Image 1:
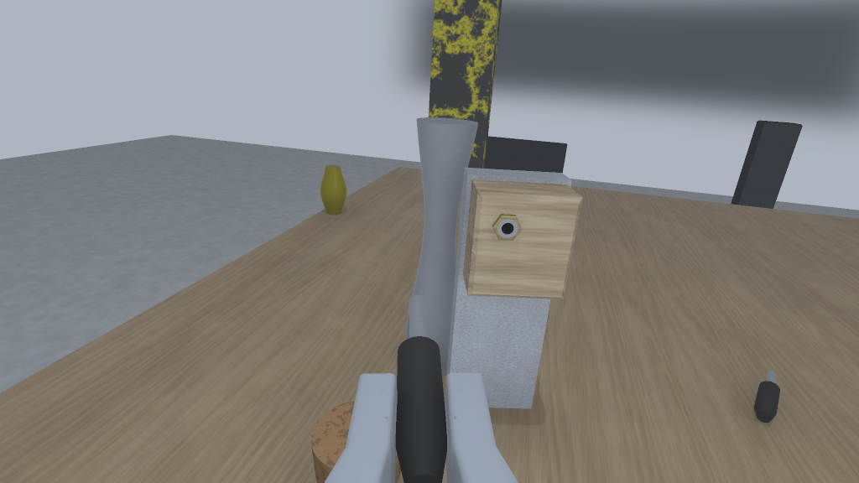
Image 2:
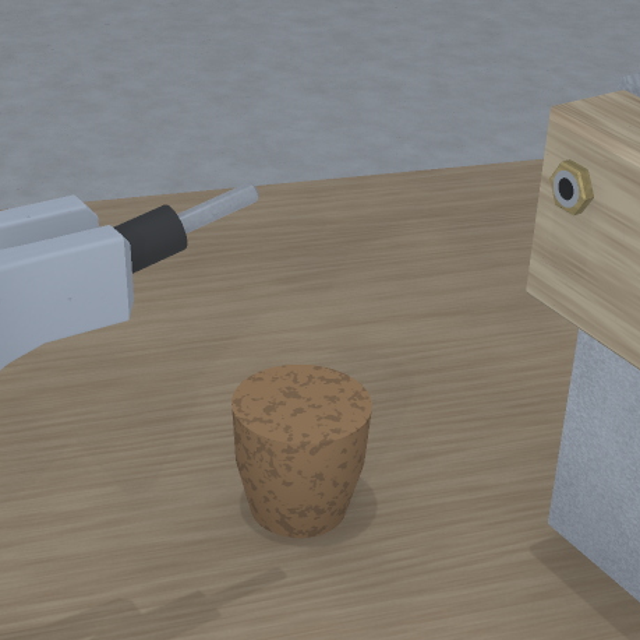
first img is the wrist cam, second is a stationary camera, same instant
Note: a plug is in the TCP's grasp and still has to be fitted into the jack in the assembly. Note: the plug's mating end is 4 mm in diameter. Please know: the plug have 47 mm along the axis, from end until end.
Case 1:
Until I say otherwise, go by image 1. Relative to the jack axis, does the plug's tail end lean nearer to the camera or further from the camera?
Further
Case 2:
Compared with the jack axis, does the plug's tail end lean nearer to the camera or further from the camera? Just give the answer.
Further
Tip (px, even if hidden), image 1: (416, 299)
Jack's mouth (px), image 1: (507, 228)
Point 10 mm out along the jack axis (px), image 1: (513, 238)
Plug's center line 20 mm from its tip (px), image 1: (418, 358)
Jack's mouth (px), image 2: (566, 189)
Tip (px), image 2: (254, 191)
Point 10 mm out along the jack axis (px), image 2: (526, 199)
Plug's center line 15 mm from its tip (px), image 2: (188, 221)
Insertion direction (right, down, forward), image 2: [0.84, -0.26, 0.48]
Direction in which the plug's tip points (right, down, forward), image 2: [0.81, -0.42, 0.40]
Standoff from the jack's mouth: 50.7 mm
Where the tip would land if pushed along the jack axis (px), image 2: (463, 142)
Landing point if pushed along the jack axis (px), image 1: (418, 231)
